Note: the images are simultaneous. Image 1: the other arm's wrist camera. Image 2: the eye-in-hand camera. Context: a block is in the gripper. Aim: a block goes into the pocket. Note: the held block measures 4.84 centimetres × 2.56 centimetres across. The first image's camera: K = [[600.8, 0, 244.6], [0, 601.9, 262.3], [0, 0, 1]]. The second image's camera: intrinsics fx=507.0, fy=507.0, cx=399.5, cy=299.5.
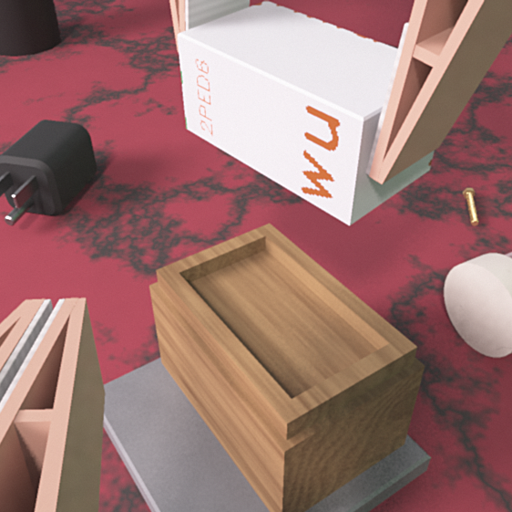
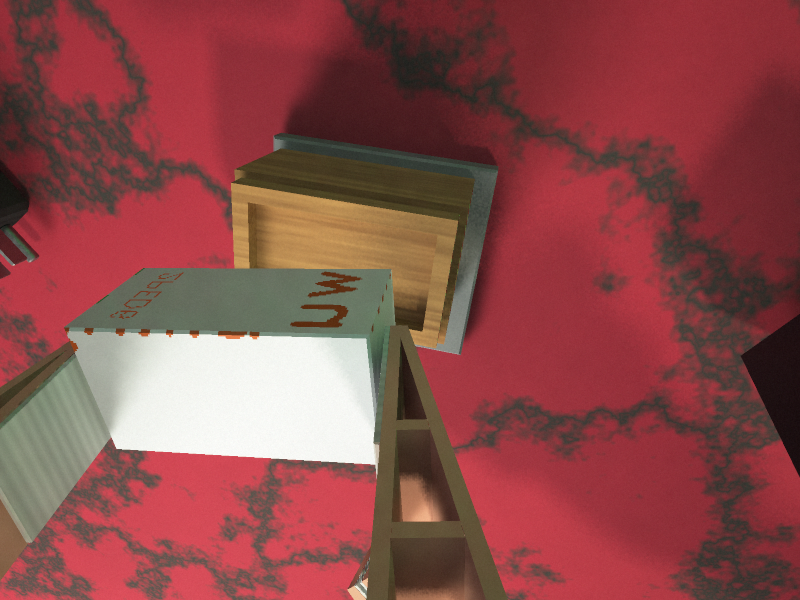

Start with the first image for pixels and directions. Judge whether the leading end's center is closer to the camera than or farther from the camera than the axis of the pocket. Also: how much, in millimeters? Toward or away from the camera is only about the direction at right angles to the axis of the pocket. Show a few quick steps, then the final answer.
The first image: leading end at [301, 149], pocket at [276, 305]
The second image: leading end at [275, 326], pocket at [337, 268]
Let g be the gap along the axis, d the offset away from the first image's camera, and s the offset to the right in the first image
s ≈ 4.7 mm
In the first image it looks 34.1 mm out along the axis: 0.72 g + 0.69 d - 0.01 s = 34.1
In the second image it looks -3.0 mm across the axis (right is positive): -0.99 d + 0.14 s = -3.0
Solving: g = 43.9 mm, d = 3.7 mm
=> farther, 3.7 mm

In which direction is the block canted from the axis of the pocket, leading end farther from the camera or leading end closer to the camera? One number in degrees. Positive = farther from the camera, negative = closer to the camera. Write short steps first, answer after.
If it were straight, the block would be seen about 61° from end-on
It's seen about 57° from end-on
Its rear end leans 61 - 57 = 4° closer to the camera, so its leading end points farther from the camera
=> 4

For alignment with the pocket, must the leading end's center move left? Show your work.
Leading end at [301, 149], pocket at [276, 305]
Gap along the axis ≈ 43.7 mm
Pushed straight in, it lands at [294, 296]
Its miss has a component of 17.8 px right
Scale that way ≈ 3.81 px/mm
Offset = 17.8 / 3.81 = 4.7 mm
=> yes

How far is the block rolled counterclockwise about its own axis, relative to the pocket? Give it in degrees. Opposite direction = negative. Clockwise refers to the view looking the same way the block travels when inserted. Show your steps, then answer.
Across its leading end, its midline runs from [229, 111] to [389, 197]
Matched to the pocket, that would run from [242, 105] to [376, 204]
So it's rolled about 9° counterclockwise
=> 9
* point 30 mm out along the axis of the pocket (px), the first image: [278, 210]
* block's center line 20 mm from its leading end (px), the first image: [306, 62]
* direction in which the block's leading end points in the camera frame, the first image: [0.02, 0.73, 0.69]
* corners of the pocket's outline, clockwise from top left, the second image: [247, 202], [437, 234], [422, 331], [250, 298]
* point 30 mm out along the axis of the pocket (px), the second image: [299, 319]
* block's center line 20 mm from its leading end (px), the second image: [233, 389]
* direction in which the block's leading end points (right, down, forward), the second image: [0.13, -0.48, 0.87]
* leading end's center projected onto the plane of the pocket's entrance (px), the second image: [338, 249]
